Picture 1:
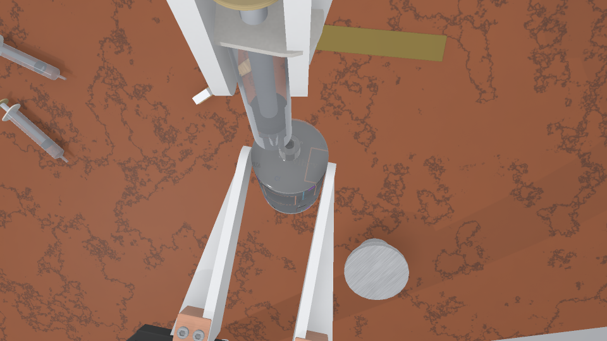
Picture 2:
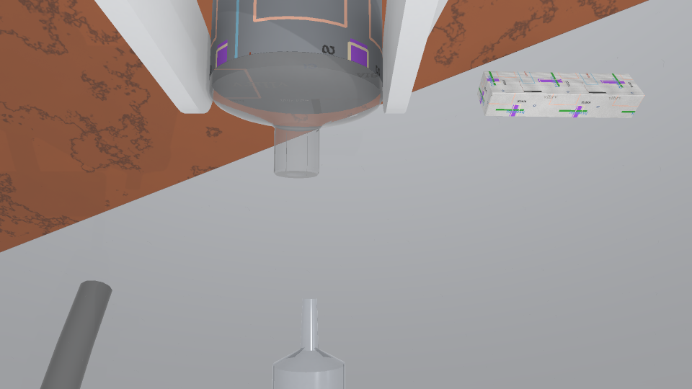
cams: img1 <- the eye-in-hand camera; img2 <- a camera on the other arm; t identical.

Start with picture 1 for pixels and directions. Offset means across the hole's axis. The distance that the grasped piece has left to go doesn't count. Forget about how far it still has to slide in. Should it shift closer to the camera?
No

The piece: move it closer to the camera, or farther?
Farther

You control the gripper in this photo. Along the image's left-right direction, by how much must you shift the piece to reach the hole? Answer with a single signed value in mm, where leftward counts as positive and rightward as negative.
-6.9 mm

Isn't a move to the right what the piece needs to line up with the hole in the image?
Yes
